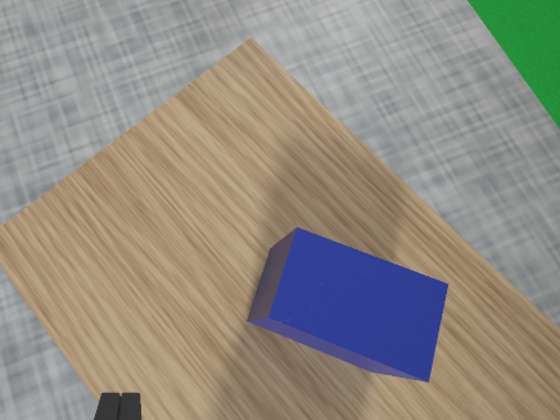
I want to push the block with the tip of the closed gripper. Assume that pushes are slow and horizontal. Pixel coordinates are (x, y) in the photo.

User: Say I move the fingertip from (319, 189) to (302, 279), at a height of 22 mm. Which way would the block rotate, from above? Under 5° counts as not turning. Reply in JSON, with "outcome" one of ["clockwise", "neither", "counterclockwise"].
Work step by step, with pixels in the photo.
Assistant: In the photo, it goes mostly down.
The center of mass is at (336, 304). Projected to the push's height, it's at (332, 305).
The push's line passes left of the center of mass.
Pushing down, left of the center of mass, turns it counterclockwise.
Answer: {"outcome": "counterclockwise"}
